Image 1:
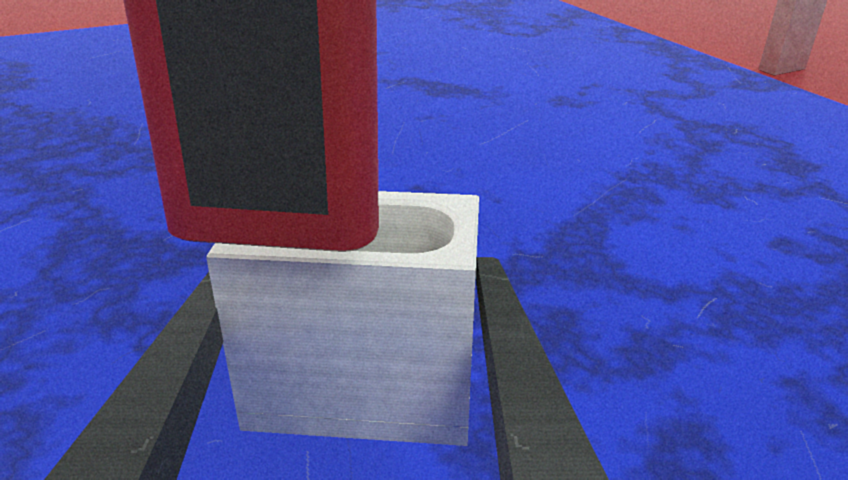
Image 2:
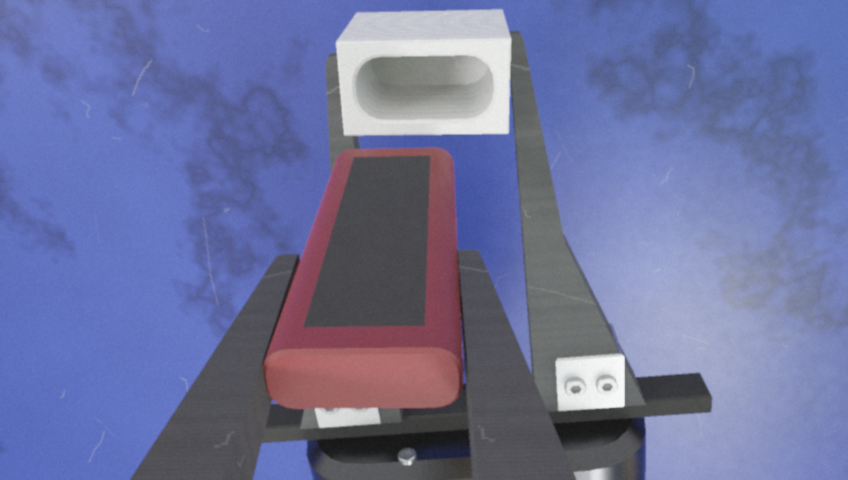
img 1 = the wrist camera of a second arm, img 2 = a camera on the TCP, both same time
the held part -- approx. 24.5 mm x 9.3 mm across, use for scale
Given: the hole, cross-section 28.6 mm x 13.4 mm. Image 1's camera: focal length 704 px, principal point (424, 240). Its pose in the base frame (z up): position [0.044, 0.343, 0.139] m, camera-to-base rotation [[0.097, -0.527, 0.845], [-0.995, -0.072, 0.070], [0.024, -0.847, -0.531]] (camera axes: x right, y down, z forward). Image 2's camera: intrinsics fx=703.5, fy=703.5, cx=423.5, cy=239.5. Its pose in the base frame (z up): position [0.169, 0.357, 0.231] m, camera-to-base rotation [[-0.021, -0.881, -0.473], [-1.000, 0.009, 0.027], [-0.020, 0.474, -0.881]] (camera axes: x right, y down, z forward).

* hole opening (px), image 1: (352, 222)
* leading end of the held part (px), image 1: (274, 228)
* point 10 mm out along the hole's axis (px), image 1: (348, 157)
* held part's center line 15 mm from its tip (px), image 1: (262, 107)
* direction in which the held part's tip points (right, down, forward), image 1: [-0.02, 0.85, 0.53]
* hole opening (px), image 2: (424, 89)
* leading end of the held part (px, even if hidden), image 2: (394, 168)
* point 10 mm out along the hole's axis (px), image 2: (422, 103)
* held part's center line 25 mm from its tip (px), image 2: (386, 222)
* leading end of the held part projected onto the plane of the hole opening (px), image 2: (397, 155)
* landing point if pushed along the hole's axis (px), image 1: (281, 279)
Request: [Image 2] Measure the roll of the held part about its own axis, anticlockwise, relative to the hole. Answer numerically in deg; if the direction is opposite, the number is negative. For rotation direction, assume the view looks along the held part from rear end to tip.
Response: 0
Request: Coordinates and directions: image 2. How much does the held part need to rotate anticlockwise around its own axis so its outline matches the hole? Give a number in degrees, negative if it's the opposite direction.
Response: 0
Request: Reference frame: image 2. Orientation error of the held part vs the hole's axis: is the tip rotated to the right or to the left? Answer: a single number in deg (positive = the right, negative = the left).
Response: -1
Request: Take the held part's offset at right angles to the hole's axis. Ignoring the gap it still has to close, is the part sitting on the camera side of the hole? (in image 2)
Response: No
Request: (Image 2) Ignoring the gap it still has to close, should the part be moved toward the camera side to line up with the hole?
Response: Yes
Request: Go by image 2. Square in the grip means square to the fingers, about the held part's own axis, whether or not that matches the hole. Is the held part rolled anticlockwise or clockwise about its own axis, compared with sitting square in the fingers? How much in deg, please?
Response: 0°
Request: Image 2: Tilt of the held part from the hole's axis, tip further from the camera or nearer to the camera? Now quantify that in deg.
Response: 0°
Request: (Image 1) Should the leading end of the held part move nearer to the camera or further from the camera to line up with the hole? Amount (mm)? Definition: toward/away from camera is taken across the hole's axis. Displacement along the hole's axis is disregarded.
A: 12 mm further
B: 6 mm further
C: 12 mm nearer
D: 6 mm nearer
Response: A
